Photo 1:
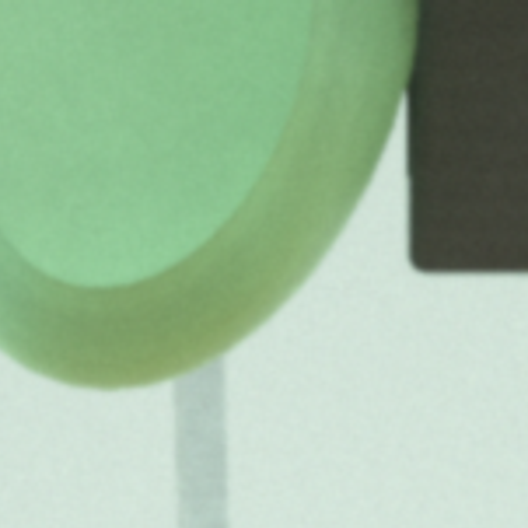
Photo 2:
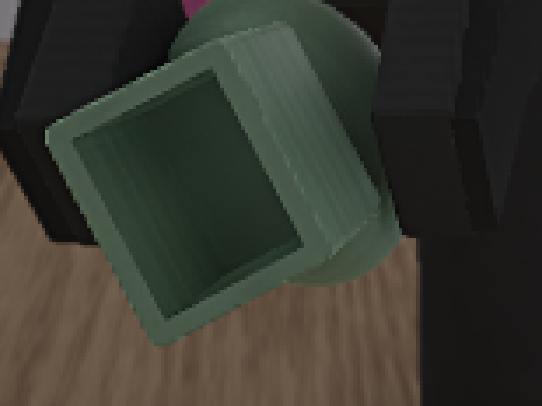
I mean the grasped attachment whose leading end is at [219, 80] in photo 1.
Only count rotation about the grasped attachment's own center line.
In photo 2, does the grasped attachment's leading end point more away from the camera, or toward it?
toward
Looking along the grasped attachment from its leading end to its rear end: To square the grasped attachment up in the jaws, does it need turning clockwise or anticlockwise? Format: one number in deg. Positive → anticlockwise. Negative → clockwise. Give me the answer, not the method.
-27
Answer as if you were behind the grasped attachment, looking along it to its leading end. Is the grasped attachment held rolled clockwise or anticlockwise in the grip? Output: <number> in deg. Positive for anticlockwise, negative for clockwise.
-27
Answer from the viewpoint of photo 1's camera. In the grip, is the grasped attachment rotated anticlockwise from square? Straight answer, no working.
no
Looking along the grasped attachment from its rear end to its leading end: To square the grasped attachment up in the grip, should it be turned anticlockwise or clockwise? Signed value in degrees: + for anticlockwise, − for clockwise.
+27
